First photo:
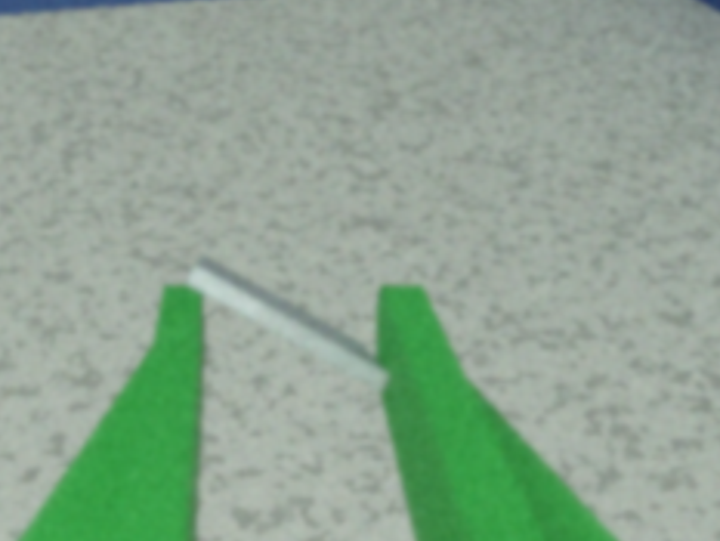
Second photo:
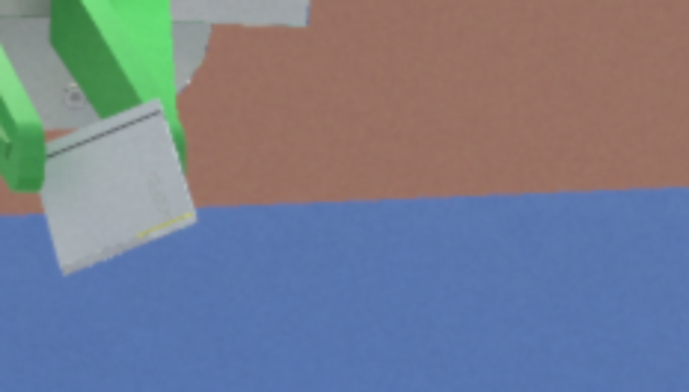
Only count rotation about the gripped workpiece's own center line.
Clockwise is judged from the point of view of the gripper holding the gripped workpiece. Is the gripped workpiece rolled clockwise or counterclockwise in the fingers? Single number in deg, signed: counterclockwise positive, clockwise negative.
-29

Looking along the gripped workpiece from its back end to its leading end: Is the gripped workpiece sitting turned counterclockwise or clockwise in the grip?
clockwise
